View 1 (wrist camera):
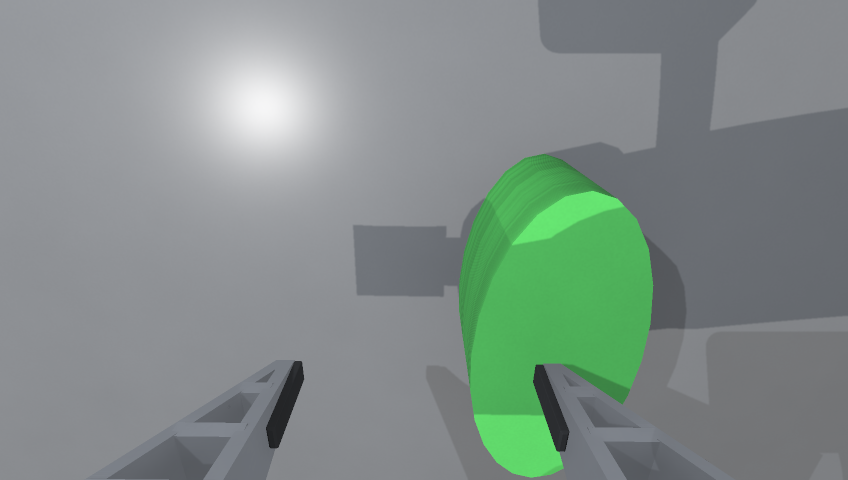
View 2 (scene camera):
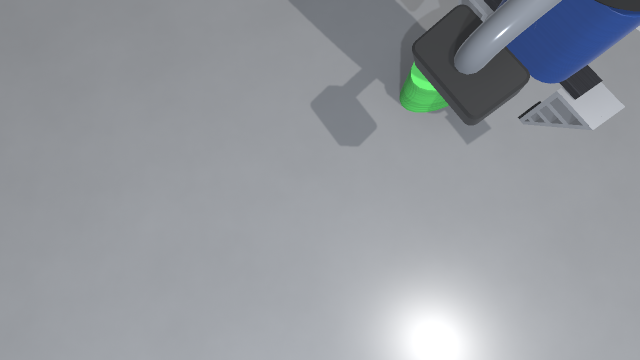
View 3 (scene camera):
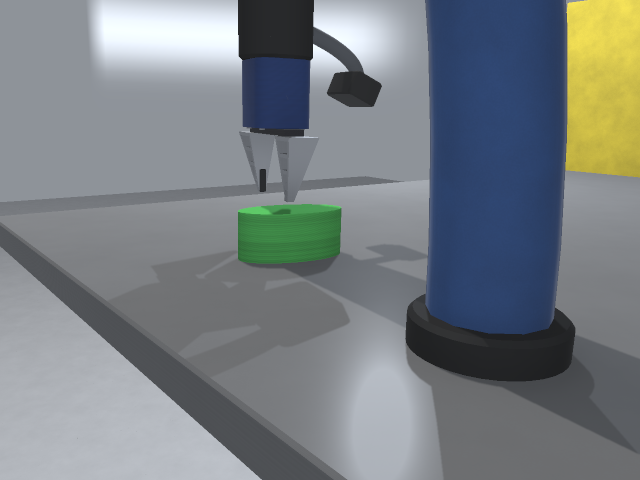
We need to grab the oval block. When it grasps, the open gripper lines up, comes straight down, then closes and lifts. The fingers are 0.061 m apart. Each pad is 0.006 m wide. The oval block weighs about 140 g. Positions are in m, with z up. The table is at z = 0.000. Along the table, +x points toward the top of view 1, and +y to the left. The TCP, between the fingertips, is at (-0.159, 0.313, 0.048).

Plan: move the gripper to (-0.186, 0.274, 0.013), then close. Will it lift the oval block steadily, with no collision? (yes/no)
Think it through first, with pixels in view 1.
Open fingertips: (443, 363) and (607, 365)
Their height above the table: 0.013 m
Way in: clear.
The fingers overlap it by 0.030 m from their tips.
Width at the pads: 0.040 m
Once gripped, the pads press on it about 20° from head-on.
Weight: about 140 g
Center of mass: (537, 315), 0.027 m horizontally from the middle of where it's gripped
The pads can hold that.
Answer: yes

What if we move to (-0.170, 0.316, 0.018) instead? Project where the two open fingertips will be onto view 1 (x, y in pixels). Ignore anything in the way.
(321, 336) and (498, 338)
